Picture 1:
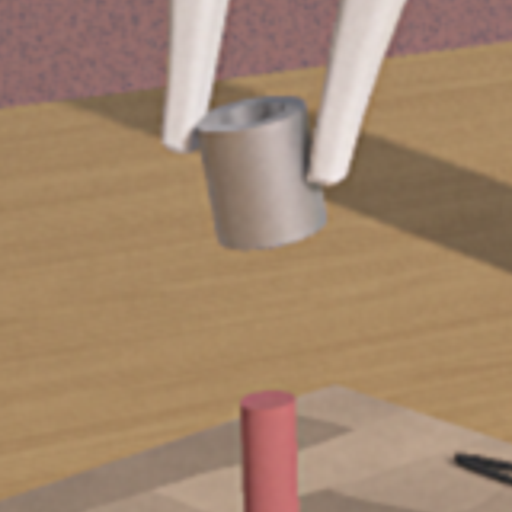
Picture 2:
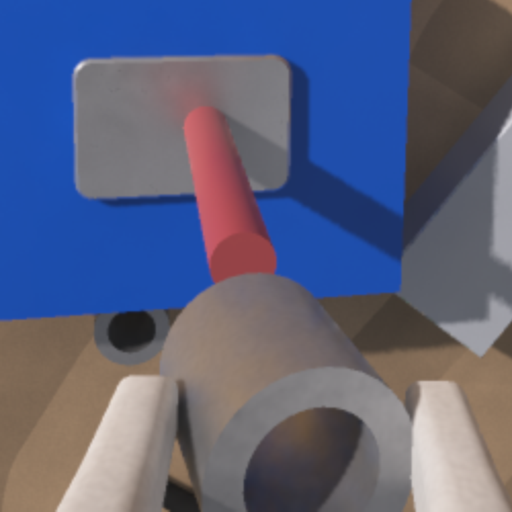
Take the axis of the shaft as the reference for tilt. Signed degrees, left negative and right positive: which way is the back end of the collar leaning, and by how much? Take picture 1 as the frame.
-8°
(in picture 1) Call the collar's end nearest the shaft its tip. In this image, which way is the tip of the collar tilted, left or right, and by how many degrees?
Right, 8 degrees
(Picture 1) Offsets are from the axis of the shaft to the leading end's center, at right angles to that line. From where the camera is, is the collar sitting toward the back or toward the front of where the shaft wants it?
front
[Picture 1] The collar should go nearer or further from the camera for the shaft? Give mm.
Further, 5.2 mm.
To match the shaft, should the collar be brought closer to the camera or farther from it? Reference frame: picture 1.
Farther
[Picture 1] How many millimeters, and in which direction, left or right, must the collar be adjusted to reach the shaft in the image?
1.7 mm, left
